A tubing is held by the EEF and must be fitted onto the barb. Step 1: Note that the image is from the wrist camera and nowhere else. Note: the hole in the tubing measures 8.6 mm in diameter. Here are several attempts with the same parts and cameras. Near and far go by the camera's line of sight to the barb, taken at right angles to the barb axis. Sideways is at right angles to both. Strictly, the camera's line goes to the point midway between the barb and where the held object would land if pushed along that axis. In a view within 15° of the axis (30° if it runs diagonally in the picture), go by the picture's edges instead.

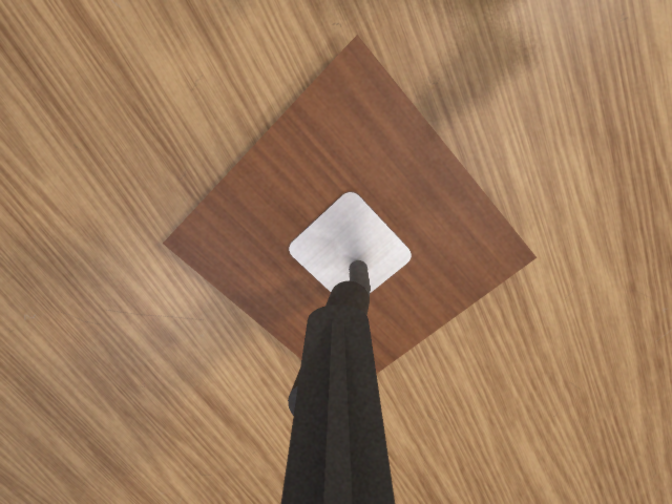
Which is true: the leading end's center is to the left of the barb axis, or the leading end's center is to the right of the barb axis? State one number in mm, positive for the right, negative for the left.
-4
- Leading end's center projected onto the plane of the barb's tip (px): [349, 288]
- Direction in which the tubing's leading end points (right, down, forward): [0.17, -0.38, 0.91]

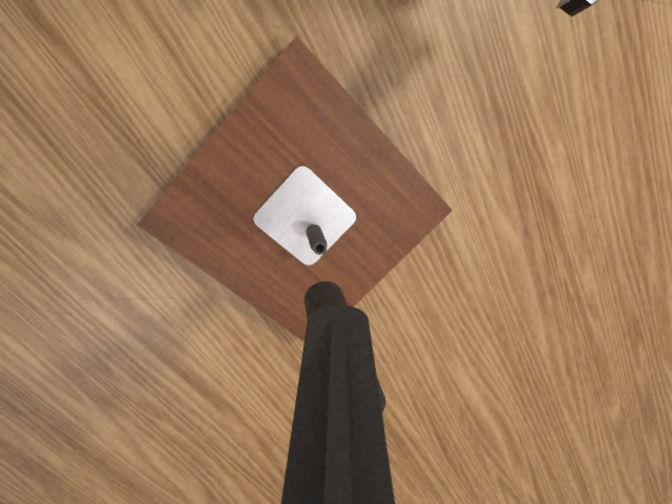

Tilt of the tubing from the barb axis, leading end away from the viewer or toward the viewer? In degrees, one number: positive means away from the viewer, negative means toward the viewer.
0

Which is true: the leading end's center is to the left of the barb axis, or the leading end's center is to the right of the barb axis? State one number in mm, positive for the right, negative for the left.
-5
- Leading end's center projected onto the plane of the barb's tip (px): [310, 253]
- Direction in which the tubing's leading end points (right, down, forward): [-0.18, -0.38, 0.91]

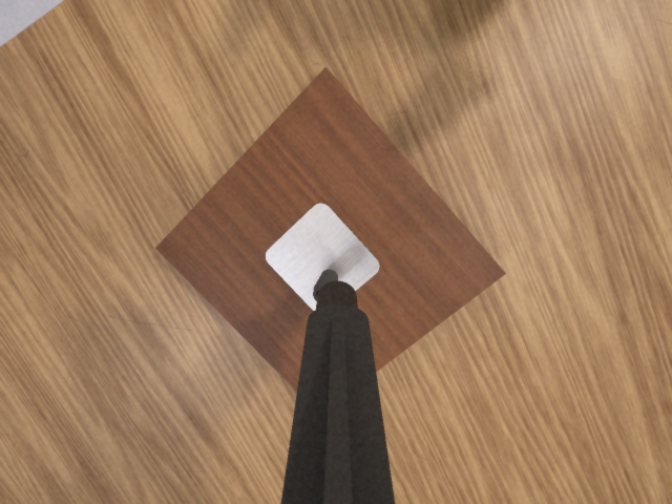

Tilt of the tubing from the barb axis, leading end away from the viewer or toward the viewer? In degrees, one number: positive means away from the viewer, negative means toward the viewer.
-6

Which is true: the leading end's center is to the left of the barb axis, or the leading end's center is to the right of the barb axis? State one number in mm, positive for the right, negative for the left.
+6
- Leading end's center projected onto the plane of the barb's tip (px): [340, 287]
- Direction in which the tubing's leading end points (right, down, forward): [0.00, -0.39, 0.92]

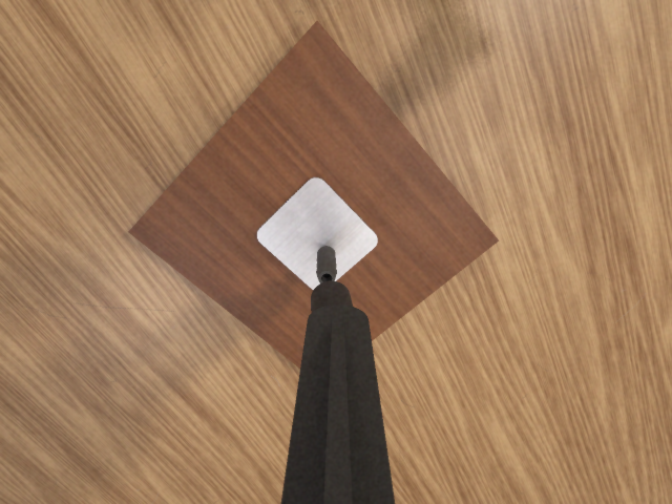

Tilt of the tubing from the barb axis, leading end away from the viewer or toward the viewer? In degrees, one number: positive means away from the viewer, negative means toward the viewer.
0

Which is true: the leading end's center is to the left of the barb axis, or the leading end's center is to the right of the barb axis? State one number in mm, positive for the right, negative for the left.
+1
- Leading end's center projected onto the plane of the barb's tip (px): [330, 283]
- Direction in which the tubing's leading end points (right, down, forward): [-0.09, -0.38, 0.92]

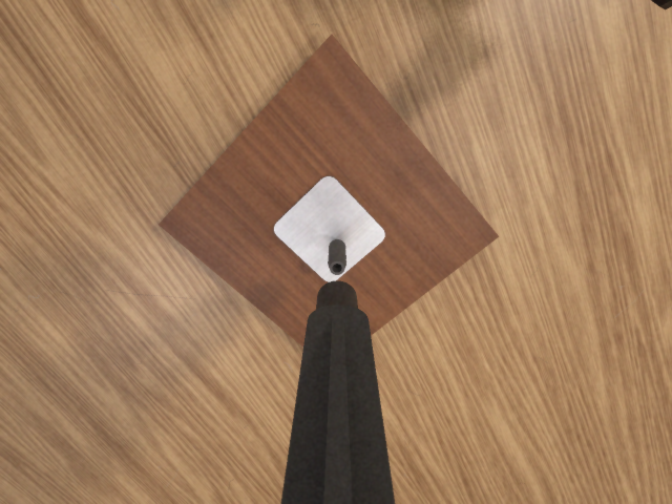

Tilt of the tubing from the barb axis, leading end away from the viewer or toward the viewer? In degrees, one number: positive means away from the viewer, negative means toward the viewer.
0

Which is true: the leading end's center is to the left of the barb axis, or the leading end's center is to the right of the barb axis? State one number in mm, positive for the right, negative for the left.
0
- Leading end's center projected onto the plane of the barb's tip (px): [337, 268]
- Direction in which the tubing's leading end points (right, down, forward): [0.00, -0.39, 0.92]

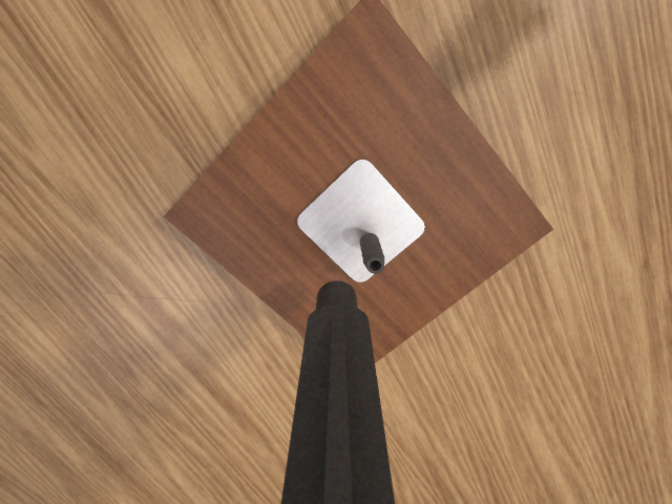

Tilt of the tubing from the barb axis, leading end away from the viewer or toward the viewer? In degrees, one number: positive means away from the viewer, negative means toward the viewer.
0

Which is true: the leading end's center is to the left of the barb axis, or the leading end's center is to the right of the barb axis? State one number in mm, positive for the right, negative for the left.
-15
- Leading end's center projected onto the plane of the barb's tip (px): [336, 291]
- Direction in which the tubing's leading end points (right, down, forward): [0.00, -0.39, 0.92]

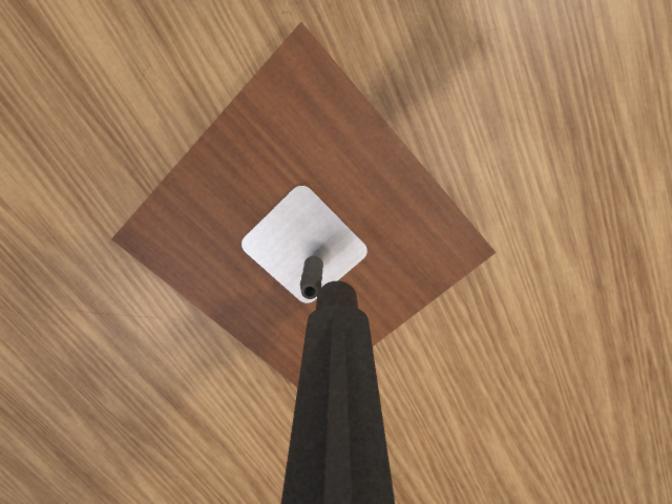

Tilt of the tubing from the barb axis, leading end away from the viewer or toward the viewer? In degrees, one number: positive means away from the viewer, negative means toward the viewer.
0

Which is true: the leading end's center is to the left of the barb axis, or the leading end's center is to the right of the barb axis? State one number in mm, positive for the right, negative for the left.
+10
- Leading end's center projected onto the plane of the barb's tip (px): [337, 292]
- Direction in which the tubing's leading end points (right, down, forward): [0.00, -0.39, 0.92]

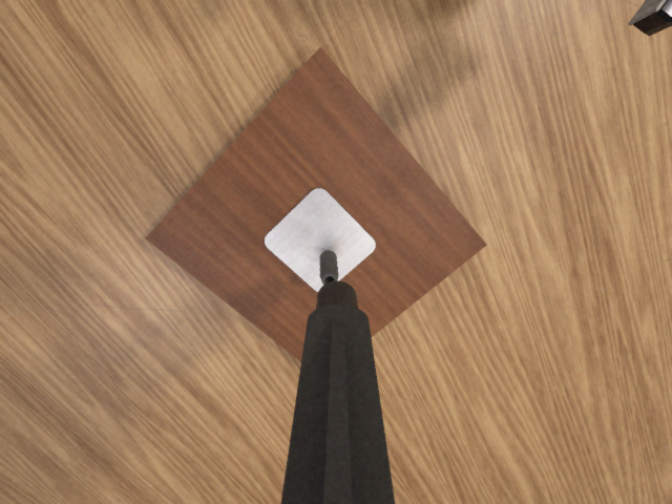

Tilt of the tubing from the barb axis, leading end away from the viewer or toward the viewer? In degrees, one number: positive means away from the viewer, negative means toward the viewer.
0

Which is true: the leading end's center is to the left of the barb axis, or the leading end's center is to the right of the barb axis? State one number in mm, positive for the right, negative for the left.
+2
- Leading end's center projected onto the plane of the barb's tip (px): [334, 270]
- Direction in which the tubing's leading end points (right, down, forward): [0.00, -0.39, 0.92]
